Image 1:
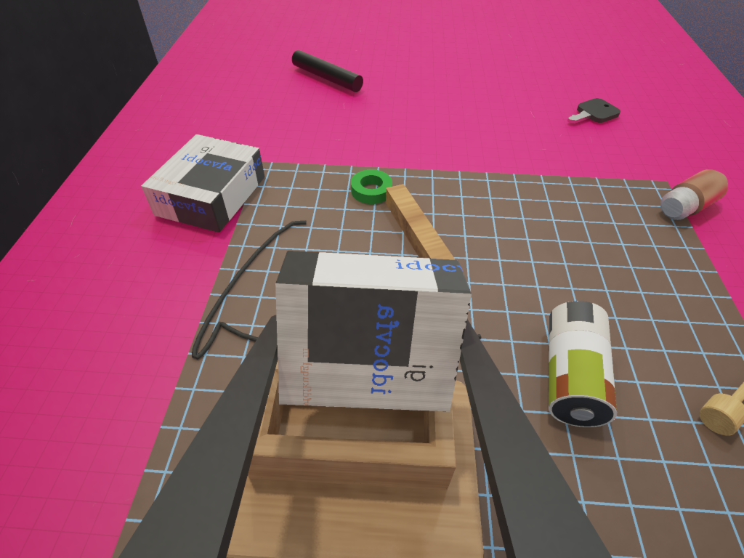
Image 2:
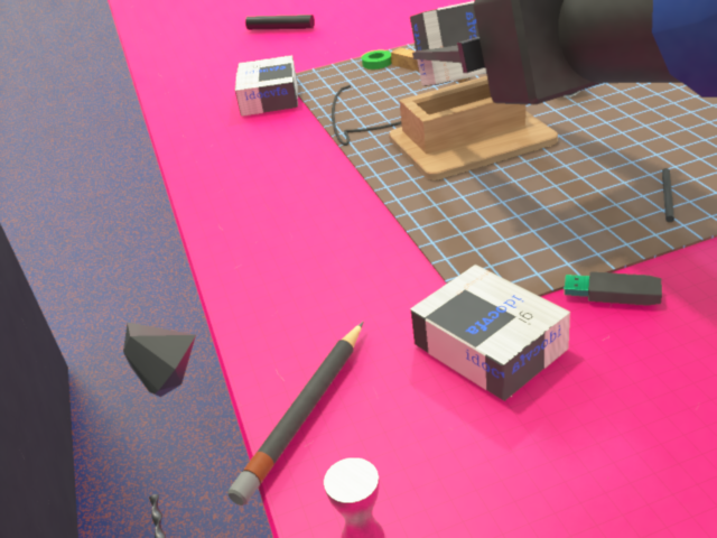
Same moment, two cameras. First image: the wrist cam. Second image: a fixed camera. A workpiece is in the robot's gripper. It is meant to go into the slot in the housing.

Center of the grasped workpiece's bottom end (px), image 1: (365,387)
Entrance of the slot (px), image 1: (350,405)
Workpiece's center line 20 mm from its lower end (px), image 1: (368,341)
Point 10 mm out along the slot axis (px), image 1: (349,392)
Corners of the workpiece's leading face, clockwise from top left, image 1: (290,365), (439,372), (447,411), (281,404)
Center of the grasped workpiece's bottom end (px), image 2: (466,77)
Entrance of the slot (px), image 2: (461,96)
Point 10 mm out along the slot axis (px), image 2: (460,82)
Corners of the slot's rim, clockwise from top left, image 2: (415,101), (491,79), (507,91), (429,113)
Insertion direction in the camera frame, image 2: [0.12, 0.80, 0.58]
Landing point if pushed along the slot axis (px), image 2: (467,93)
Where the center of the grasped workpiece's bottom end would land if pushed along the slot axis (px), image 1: (365,403)
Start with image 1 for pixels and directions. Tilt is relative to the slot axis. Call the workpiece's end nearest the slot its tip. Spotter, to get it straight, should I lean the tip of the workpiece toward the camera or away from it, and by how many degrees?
Away from the camera, 21°
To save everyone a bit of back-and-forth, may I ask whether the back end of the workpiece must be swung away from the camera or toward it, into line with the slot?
Toward
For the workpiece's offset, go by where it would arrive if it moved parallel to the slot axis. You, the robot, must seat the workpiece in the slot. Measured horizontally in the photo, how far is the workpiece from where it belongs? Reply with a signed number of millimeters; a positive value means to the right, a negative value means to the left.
+5.5 mm
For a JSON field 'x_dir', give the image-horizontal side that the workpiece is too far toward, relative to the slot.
right
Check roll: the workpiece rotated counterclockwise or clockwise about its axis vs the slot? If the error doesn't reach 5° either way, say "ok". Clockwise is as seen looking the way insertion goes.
ok
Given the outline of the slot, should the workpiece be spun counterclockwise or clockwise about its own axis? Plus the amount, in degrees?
3° clockwise
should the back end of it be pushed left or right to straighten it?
left
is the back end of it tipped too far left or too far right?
right
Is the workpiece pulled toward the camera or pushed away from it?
pushed
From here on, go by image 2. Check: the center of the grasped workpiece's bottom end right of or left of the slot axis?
Right
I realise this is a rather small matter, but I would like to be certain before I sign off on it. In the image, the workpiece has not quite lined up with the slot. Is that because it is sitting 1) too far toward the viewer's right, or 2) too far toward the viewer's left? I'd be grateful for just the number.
1
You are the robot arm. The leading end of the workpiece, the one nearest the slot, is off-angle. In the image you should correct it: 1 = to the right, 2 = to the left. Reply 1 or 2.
2
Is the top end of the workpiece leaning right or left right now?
Left
